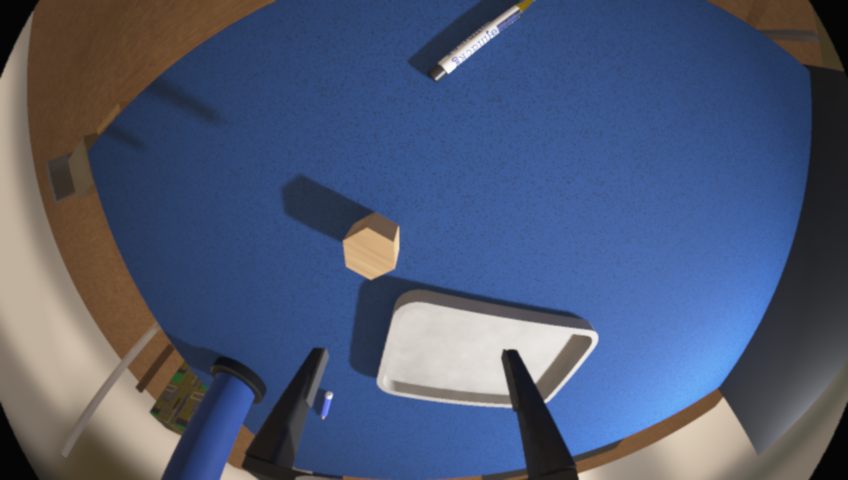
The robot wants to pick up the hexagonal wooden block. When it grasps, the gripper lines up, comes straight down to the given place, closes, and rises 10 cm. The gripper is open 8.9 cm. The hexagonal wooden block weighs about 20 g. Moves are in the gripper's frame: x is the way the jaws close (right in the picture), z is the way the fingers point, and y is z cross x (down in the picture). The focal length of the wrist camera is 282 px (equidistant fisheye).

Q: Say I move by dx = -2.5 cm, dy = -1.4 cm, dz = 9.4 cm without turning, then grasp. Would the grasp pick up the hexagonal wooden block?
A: Yes.

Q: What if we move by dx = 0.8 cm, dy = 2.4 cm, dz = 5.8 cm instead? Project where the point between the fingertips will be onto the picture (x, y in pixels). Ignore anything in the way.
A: (429, 316)

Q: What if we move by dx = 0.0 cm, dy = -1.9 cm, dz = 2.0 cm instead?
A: (413, 303)

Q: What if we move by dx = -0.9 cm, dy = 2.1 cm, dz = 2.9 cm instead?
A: (402, 343)

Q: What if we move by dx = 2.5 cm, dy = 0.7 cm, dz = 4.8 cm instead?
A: (456, 306)
